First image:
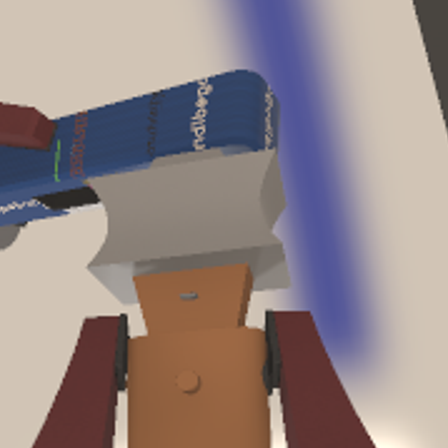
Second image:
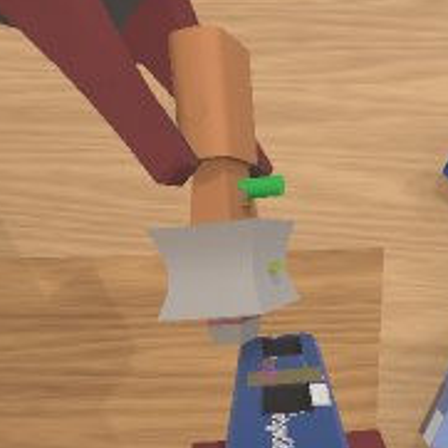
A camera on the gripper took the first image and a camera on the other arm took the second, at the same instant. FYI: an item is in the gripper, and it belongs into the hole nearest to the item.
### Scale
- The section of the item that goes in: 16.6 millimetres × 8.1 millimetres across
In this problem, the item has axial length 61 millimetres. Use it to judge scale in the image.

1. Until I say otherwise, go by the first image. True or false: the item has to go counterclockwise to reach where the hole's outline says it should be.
True.
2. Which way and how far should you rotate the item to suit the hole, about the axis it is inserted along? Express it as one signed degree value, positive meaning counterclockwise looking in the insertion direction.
+15°
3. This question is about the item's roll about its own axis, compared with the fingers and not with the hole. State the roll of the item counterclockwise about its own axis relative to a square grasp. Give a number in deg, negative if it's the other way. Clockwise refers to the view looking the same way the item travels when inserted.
+11
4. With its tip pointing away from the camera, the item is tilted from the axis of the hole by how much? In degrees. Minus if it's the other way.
+3
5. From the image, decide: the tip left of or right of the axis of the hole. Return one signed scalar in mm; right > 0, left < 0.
-5
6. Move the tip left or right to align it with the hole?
right
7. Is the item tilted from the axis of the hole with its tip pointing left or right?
left
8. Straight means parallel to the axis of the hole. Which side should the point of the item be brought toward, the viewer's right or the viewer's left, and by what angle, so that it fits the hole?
The viewer's right, 5°
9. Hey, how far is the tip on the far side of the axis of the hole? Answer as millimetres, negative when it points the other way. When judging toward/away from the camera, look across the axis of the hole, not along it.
-9
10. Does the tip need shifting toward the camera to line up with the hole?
no
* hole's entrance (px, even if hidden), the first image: (213, 172)
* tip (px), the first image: (189, 160)
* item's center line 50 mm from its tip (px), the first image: (197, 398)
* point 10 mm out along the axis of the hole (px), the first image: (210, 215)
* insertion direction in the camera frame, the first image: [0.08, -0.98, 0.18]
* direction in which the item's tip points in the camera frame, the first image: [-0.01, -0.97, 0.23]
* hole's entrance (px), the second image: (282, 346)
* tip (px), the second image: (237, 340)
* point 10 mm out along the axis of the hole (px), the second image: (279, 303)
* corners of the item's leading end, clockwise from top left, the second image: (215, 345), (232, 337), (257, 336), (241, 344)
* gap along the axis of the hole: 2 mm
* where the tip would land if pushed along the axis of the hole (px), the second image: (238, 350)
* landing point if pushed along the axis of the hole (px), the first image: (190, 150)
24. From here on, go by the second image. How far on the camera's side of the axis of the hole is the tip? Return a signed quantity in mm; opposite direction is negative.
0
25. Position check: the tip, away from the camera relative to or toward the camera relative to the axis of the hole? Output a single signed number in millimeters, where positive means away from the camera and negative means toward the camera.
0
